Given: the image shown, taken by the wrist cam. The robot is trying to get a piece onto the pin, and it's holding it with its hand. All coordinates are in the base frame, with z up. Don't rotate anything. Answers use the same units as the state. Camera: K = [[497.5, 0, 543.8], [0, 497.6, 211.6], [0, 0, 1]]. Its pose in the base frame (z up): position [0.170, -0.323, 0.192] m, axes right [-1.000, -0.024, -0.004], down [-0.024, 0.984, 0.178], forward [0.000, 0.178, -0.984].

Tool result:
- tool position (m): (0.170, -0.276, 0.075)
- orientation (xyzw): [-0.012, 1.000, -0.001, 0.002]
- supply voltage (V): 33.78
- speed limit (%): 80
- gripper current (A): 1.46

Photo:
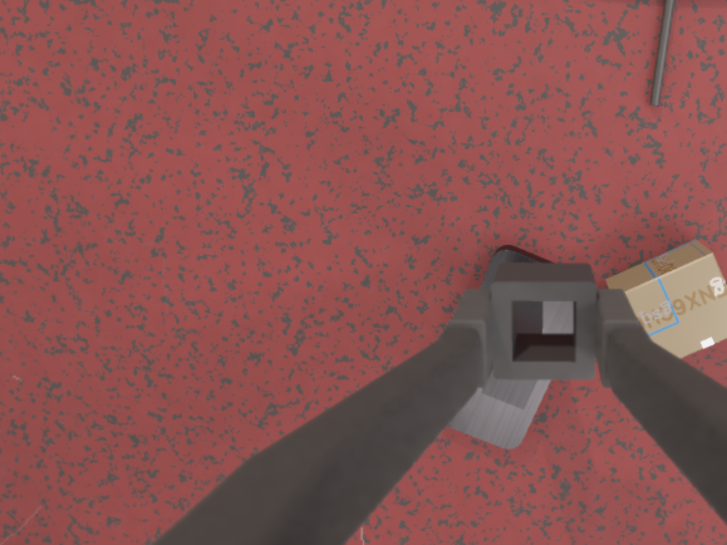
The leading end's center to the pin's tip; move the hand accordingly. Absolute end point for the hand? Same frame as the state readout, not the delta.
(0.179, -0.254, 0.075)
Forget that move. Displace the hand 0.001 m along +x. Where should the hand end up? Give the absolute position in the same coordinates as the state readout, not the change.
(0.171, -0.276, 0.075)
